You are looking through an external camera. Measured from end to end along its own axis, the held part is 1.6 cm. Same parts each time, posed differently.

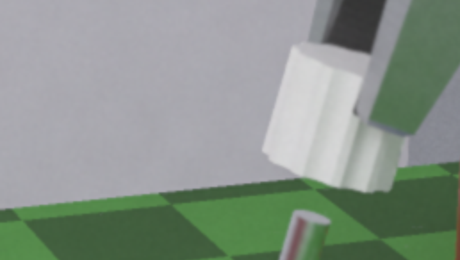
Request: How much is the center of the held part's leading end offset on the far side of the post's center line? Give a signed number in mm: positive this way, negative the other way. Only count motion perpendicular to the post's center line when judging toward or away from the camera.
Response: -4.0
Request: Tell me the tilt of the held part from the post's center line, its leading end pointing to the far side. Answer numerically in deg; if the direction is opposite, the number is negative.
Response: 0.0
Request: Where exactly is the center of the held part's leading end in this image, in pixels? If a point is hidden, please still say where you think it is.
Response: (326, 168)
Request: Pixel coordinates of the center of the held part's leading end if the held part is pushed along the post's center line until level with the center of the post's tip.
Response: (310, 223)

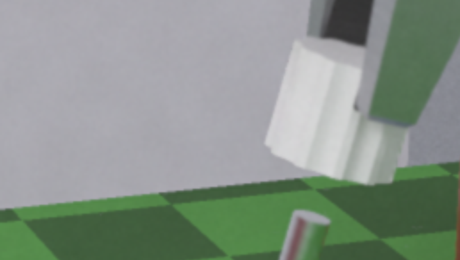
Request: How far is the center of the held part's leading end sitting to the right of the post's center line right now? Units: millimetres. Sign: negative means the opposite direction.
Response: 0.0
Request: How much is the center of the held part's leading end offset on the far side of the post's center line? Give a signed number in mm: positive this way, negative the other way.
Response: 0.0
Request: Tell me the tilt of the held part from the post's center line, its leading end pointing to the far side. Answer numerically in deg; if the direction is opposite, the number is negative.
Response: 0.0
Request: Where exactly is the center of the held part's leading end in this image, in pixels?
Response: (328, 161)
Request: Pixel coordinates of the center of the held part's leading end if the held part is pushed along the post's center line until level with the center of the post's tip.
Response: (312, 216)

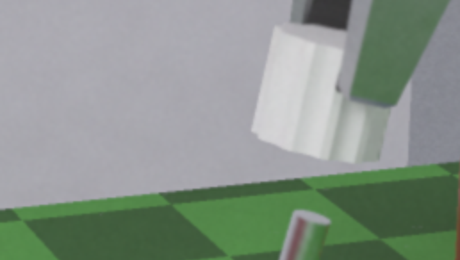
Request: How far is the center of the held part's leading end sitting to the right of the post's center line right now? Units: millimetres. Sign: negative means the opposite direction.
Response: -2.5
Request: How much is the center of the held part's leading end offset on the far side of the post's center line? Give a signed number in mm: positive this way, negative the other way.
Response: 3.4
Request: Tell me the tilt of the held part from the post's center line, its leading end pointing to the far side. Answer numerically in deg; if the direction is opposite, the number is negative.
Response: -1.1
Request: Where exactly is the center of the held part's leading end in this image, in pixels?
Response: (315, 144)
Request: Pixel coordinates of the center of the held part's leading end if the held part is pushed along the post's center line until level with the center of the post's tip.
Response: (297, 206)

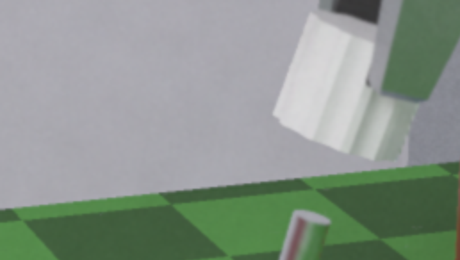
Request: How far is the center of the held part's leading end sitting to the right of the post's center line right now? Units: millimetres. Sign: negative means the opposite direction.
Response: -0.1
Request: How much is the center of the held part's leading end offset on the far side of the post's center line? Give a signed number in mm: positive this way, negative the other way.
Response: 0.0
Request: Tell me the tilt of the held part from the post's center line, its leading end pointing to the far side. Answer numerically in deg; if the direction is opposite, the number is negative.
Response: -1.2
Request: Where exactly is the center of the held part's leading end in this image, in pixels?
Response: (335, 136)
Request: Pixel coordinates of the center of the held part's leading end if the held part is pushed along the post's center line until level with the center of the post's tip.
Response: (311, 216)

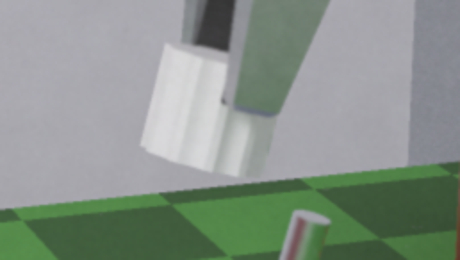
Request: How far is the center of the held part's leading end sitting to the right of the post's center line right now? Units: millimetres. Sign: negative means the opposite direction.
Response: -18.0
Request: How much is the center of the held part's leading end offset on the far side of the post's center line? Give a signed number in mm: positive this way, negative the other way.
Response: 10.2
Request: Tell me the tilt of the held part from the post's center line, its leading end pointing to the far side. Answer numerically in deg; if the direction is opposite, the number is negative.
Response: -5.3
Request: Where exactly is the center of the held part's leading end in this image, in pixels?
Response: (202, 160)
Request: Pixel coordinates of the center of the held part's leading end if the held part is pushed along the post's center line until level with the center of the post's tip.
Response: (200, 167)

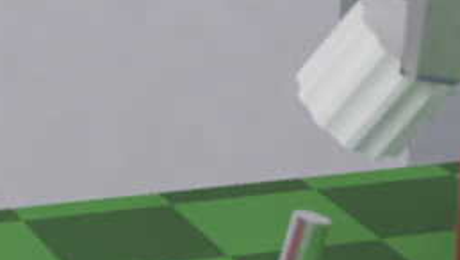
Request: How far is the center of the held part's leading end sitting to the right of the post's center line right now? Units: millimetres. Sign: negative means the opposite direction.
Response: 0.9
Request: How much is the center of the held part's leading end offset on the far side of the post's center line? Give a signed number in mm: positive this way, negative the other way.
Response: 6.9
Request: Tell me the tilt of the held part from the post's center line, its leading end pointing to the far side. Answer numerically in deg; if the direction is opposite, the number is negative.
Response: 19.0
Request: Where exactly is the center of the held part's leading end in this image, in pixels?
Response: (349, 112)
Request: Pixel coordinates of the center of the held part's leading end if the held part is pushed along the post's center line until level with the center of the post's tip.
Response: (321, 208)

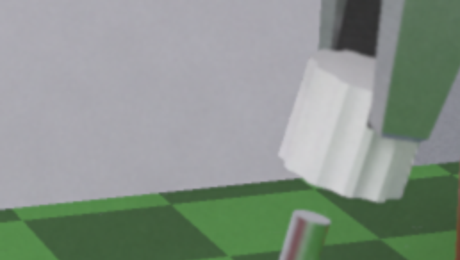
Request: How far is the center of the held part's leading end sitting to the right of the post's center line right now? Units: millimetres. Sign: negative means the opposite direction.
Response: 2.2
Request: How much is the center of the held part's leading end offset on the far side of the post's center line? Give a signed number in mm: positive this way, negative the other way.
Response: 6.9
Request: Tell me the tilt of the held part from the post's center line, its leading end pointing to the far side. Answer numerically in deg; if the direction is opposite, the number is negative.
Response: 5.2
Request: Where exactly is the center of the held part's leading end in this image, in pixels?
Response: (340, 173)
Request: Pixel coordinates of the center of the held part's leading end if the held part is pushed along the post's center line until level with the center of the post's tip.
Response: (329, 210)
